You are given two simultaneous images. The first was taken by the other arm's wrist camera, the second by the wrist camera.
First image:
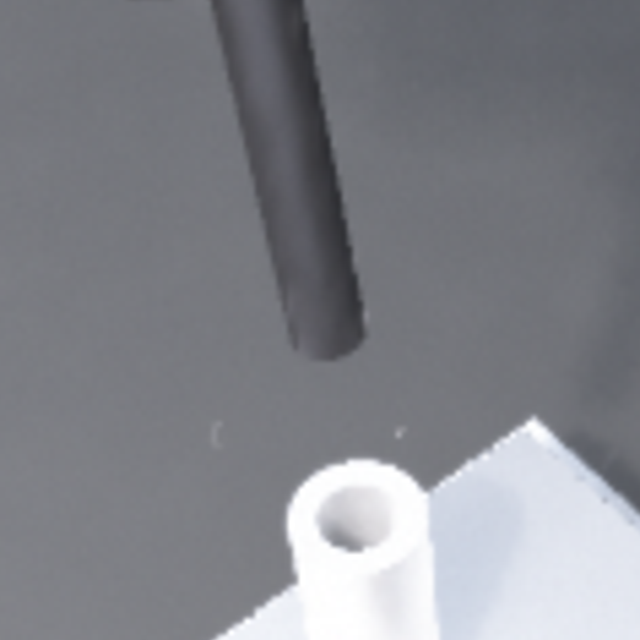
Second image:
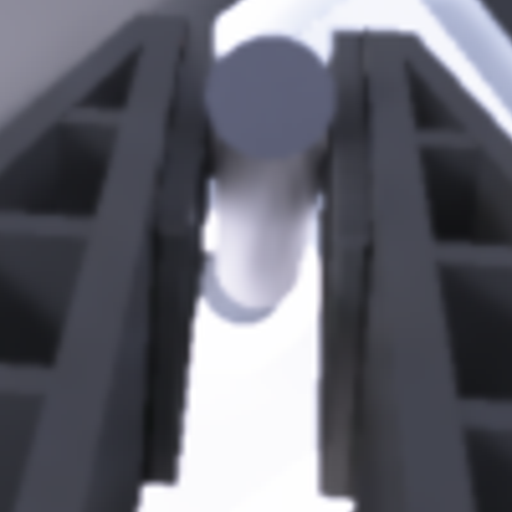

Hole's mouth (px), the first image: (357,517)
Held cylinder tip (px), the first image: (328,332)
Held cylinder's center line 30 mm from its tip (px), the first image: (270,65)
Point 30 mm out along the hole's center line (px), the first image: (327,312)
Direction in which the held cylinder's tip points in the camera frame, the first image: [0.12, 0.50, 0.86]
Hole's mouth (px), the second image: (243,281)
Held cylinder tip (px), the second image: (260,264)
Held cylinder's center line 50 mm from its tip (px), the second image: (267,156)
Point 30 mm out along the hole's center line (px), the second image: (263,250)
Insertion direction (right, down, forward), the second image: [0.02, 0.22, 0.98]
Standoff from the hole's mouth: 28.6 mm
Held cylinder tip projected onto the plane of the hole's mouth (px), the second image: (241,292)
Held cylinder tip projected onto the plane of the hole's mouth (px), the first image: (356,525)
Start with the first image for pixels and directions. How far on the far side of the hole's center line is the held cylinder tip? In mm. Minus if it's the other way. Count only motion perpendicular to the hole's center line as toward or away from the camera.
-1.0
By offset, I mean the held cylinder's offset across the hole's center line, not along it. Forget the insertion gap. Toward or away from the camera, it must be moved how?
Away from the camera
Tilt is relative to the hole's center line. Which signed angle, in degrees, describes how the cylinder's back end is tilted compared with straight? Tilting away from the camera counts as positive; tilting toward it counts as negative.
+2.8°
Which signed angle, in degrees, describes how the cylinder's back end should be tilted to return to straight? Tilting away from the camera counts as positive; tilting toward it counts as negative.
-2.8°
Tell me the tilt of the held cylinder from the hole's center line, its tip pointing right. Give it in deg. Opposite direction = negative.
+2.9
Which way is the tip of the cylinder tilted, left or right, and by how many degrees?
Right, 2.9 degrees
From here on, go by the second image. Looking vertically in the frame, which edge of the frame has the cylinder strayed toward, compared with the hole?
The bottom edge
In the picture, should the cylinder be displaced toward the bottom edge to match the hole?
No
